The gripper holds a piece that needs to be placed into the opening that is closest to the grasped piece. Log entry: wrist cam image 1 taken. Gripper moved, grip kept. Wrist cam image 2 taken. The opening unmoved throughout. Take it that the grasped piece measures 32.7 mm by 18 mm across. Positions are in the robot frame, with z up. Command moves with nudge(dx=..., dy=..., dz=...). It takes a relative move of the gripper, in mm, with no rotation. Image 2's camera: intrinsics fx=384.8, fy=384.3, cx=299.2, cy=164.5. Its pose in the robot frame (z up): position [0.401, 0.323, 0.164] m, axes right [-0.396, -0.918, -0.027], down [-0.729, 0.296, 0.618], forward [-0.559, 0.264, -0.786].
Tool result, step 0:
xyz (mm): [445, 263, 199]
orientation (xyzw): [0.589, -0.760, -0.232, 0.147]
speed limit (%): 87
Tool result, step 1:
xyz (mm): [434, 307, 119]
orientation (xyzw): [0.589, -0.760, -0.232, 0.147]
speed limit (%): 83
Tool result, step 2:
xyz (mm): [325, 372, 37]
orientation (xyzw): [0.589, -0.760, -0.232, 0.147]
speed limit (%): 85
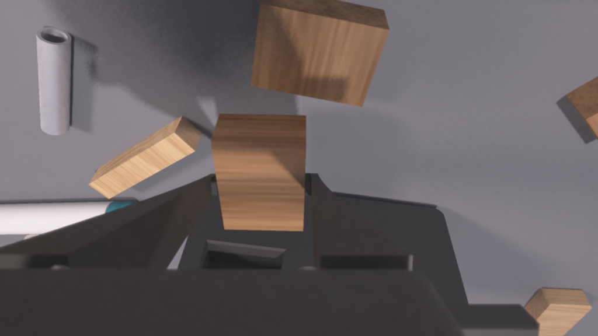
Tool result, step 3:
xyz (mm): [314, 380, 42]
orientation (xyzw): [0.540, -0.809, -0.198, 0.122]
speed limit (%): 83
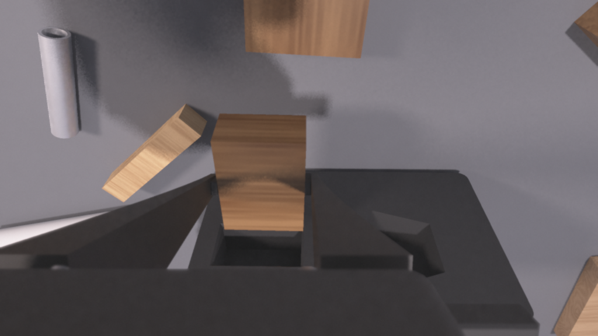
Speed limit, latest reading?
83%
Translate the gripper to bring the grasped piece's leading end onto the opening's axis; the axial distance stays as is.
nudge(dx=1, dy=2, dz=9)
